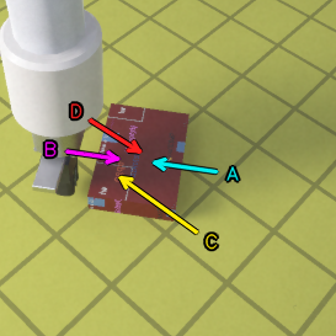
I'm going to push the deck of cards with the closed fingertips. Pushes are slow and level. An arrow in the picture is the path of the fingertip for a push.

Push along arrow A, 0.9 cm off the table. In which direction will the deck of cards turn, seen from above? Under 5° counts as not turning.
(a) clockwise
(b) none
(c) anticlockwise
b
